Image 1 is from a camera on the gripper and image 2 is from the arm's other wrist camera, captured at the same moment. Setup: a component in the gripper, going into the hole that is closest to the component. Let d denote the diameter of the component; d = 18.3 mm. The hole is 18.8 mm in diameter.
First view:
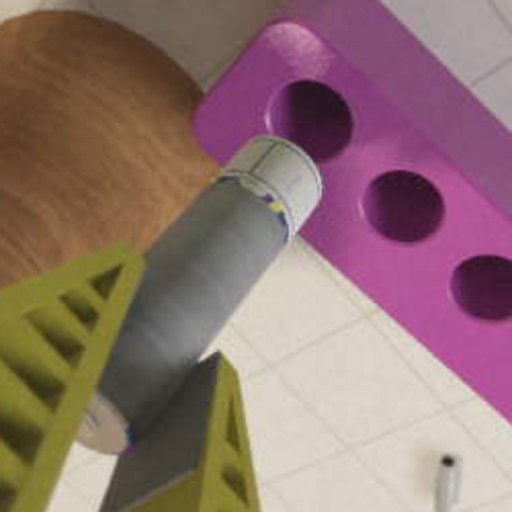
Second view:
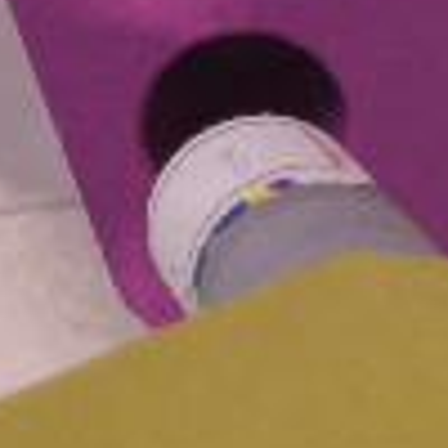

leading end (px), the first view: (280, 174)
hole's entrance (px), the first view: (309, 122)
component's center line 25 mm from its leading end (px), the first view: (216, 251)
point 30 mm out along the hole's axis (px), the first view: (265, 187)
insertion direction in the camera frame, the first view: [0.27, -0.57, 0.78]
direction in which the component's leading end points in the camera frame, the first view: [0.43, -0.63, 0.65]
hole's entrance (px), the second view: (249, 131)
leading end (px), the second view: (257, 216)
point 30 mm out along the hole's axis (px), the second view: (270, 253)
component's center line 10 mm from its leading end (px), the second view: (292, 260)
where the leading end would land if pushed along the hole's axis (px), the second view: (241, 122)
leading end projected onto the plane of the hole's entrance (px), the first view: (313, 124)
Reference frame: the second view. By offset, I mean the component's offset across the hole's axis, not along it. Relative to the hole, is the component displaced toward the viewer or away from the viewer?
Toward the viewer
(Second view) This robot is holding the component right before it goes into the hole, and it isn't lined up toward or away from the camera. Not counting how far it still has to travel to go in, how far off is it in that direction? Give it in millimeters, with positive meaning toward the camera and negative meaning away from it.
+1.0 mm
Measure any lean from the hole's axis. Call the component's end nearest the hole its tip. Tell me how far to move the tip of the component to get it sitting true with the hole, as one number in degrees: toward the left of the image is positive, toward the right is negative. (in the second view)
-12°
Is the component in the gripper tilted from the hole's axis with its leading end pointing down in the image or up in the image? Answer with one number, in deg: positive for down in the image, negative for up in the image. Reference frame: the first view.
-7
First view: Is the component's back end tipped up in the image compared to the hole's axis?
no
